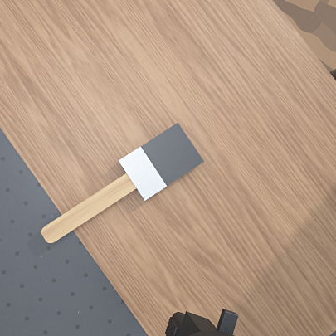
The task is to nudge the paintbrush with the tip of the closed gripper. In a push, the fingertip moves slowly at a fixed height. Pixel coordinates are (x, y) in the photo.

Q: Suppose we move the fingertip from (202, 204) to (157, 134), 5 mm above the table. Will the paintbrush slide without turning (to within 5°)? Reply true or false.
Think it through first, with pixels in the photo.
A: In the photo, it goes mostly up.
The center of mass is at (132, 179).
The push's line passes right of the center of mass.
Pushing up, right of the center of mass, turns it counterclockwise.
Answer: false
